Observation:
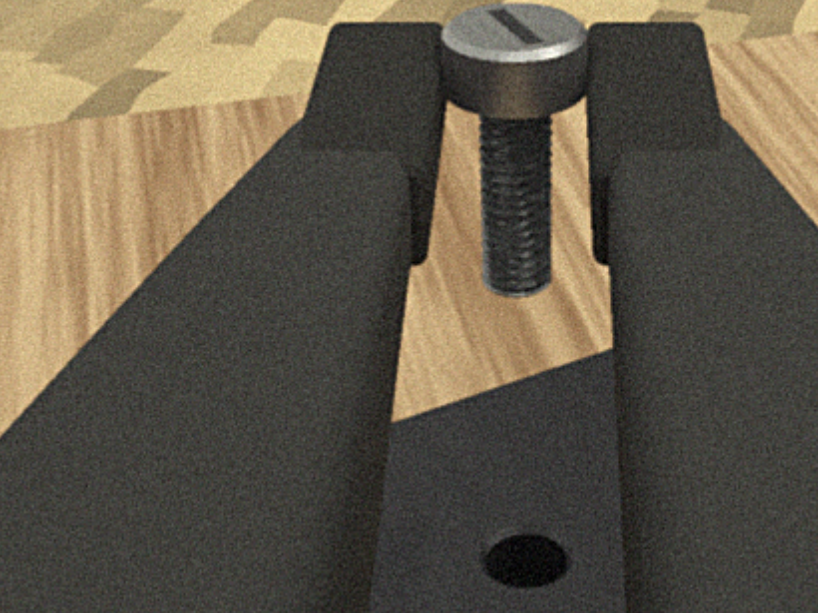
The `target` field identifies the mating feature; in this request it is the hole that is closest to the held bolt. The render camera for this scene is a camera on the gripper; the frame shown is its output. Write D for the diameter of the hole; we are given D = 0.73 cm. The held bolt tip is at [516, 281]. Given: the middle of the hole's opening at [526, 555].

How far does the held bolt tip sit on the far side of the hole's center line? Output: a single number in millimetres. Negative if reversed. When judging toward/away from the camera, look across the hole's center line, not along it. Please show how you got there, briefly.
Leading end at [516, 281], hole at [526, 555]
Gap along the axis ≈ 27.2 mm
Pushed straight in, it lands at [523, 538]
Its miss has a component of 17.1 px away from the camera
Scale that way ≈ 7.49 px/mm
Offset = 17.1 / 7.49 = 2.3 mm
So: 2.3
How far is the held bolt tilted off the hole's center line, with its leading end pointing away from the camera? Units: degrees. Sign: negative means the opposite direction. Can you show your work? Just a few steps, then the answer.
If it were straight, the held bolt would be seen about 58° from end-on
It's seen about 60° from end-on
Its rear end leans 60 - 58 = 2° away from the camera, so its leading end points towards the camera
So: -2
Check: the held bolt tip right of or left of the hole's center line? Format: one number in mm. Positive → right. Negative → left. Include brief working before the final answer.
Leading end at [516, 281], hole at [526, 555]
Gap along the axis ≈ 27.2 mm
Pushed straight in, it lands at [523, 538]
Its miss has a component of 3.3 px left
Scale that way ≈ 11.18 px/mm
Offset = 3.3 / 11.18 = 0.3 mm
So: -0.3
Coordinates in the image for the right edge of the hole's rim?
[567, 554]
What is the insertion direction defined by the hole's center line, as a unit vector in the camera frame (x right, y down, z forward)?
[0.01, 0.90, 0.44]
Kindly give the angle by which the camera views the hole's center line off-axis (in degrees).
49 deg
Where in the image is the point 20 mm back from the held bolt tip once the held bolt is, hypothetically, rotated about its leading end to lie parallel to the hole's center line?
[511, 63]
